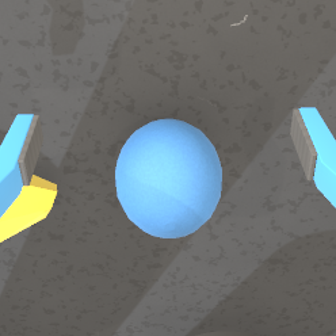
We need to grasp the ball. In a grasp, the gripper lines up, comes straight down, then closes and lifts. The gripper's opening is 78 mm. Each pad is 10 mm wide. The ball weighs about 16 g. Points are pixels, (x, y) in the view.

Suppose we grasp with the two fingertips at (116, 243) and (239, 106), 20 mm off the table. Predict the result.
It's held firmly, and lifts cleanly.
